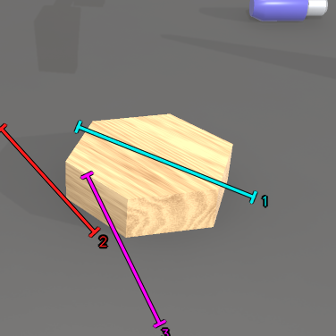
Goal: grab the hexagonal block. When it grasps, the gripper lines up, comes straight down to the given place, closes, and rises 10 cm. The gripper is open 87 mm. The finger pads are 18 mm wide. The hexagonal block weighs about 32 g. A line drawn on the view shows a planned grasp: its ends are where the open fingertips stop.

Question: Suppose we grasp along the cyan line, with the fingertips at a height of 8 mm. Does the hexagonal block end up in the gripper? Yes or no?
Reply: Yes
